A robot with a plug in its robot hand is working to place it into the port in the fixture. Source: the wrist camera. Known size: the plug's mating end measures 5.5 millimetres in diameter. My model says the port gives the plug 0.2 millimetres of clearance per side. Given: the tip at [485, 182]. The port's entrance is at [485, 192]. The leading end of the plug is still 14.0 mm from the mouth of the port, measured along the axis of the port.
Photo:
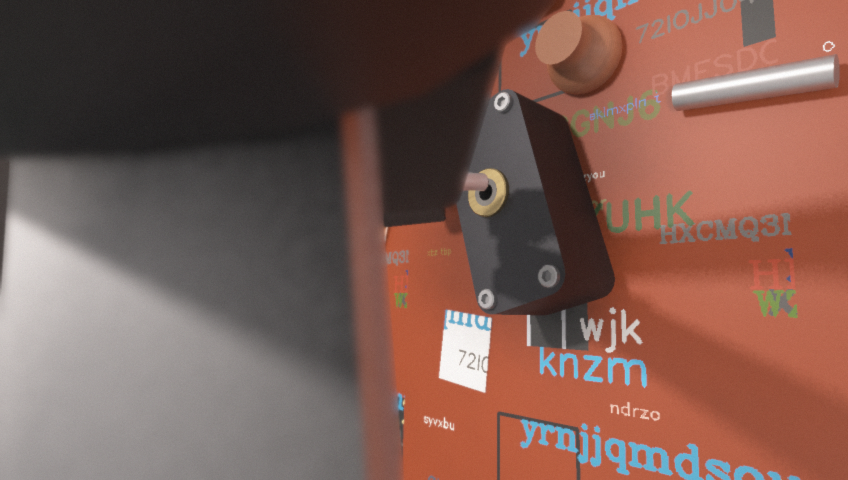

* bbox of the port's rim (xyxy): [479, 183, 492, 200]
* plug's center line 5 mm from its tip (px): [471, 181]
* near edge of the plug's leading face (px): [488, 183]
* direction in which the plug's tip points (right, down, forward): [0.92, -0.01, 0.39]
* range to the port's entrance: 18.1 cm
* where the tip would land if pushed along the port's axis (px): [512, 190]
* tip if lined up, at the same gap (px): [458, 184]
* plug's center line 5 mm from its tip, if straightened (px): [475, 179]
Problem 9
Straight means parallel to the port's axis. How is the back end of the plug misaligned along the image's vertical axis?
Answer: Tilted down
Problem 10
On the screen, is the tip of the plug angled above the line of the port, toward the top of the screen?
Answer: Yes
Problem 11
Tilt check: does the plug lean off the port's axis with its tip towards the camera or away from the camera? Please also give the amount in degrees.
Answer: 17.6° towards
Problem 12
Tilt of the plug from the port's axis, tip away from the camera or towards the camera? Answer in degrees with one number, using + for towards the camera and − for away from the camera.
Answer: +17.6
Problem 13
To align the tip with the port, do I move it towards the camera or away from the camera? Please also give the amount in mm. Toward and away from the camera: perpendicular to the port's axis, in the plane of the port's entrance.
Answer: 11.3 mm away
